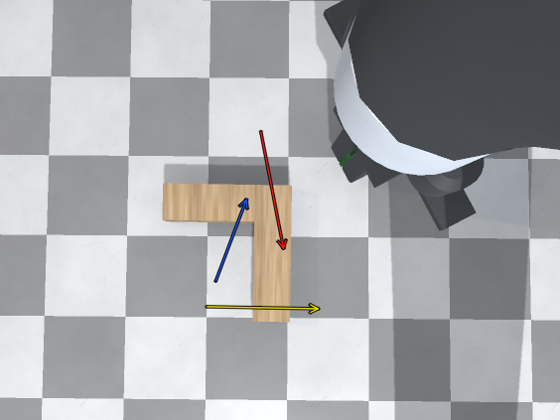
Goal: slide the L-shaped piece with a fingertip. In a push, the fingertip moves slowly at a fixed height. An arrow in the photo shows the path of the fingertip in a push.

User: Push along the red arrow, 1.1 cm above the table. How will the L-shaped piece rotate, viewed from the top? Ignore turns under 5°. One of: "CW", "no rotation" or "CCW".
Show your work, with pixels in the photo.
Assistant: The push goes from (260, 131) to (283, 248).
In the photo, it goes mostly down.
The center of mass is at (246, 233).
The push's line passes right of the center of mass.
Pushing down, right of the center of mass, turns it clockwise.
Answer: CW
